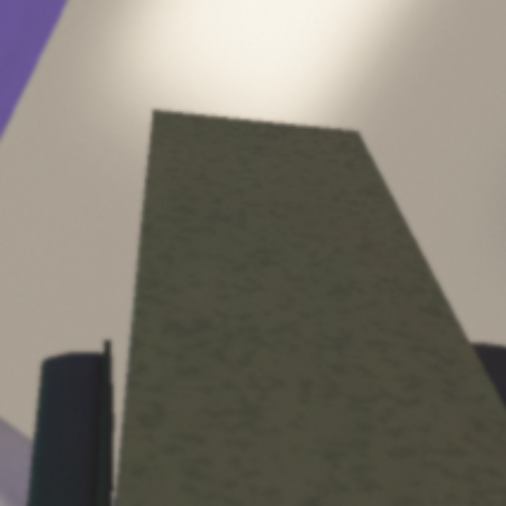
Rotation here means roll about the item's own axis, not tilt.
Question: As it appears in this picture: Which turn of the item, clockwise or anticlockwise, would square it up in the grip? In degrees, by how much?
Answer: Anticlockwise, 7°
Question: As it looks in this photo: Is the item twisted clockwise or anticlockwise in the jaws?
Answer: Clockwise
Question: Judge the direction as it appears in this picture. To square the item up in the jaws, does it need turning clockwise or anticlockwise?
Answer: Anticlockwise
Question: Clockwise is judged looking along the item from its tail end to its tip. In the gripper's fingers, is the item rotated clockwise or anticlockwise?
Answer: Clockwise
